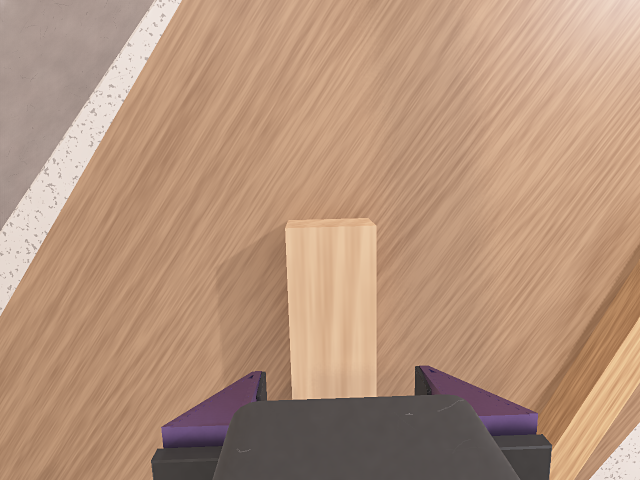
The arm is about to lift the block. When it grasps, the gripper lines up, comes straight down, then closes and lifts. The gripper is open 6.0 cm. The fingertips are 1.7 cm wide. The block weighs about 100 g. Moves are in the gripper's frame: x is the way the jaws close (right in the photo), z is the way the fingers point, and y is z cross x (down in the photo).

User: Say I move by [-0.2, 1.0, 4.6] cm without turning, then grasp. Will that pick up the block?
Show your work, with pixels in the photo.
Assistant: Open fingertips: [273, 360] and [389, 356]
Their height above the table: 3.1 cm
Way in: clear.
Between the pads: nothing. They close 0.3 cm short of it.
Answer: No

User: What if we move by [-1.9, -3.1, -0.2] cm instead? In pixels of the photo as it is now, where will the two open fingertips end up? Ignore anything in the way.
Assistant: [212, 321] and [367, 316]

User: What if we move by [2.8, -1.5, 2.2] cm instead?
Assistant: [333, 332] and [465, 327]
